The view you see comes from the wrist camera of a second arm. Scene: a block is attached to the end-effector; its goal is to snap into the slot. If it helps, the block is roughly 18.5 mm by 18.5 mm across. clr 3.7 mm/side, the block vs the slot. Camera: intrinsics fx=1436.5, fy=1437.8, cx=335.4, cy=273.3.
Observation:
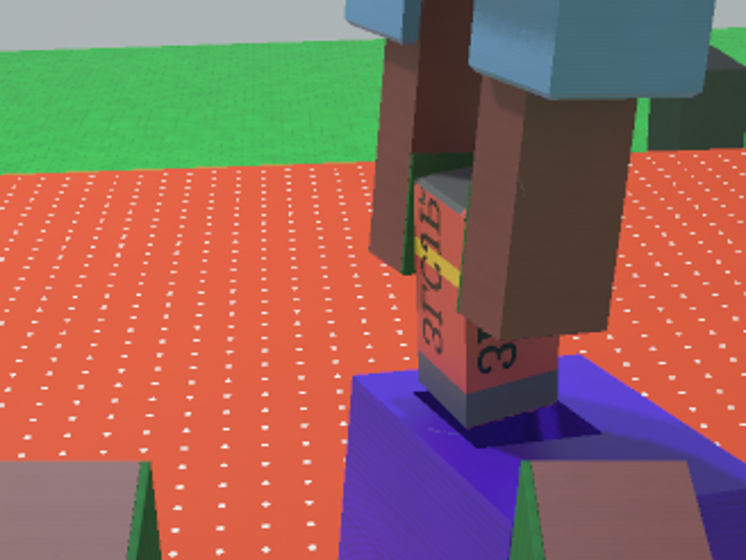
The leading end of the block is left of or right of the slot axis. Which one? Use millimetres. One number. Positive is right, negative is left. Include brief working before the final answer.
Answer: Tip at (486, 395), slot at (505, 412)
Gap along the axis ≈ 3.4 mm
Pushed straight in, it lands at (485, 412)
Its miss has a component of 20.5 px left
Scale that way ≈ 5.48 px/mm
Offset = 20.5 / 5.48 = 3.7 mm
So: -3.7

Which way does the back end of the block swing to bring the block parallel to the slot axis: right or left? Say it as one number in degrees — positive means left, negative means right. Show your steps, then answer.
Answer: Tip at (486, 395)
10 mm back along its center line: (486, 347)
If it were straight, that would be at (492, 344)
The difference has a component of 5.2 px left
At about 5.58 px/mm, that's 5.2 / 5.58 = 0.9 mm
Its back end leans asin(0.9 / 10) = 5° that way, so its tip points right
So: -5

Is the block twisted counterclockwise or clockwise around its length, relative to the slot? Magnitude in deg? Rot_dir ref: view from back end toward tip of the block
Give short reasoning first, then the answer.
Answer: Across its tip, its midline runs from (446, 407) to (526, 384)
Matched to the slot, that would run from (445, 406) to (527, 385)
So it's rolled about 1° counterclockwise
So: Counterclockwise, 1°

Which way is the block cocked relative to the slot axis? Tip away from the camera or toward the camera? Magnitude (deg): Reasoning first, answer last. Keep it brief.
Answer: If it were straight, the block would be seen about 68° from end-on
It's seen about 59° from end-on
Its back end leans 68 - 59 = 9° toward the camera, so its tip points away from the camera
So: Away, 9°

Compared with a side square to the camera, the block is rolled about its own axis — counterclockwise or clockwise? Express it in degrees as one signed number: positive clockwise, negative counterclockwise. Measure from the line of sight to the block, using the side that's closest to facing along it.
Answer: -29
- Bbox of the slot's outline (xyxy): [411, 380, 604, 448]
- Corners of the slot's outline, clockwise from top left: (411, 392), (531, 380), (604, 433), (477, 448)
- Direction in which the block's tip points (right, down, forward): [0.05, 0.90, 0.43]
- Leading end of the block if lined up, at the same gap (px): (507, 395)
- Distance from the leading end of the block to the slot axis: 4.0 mm
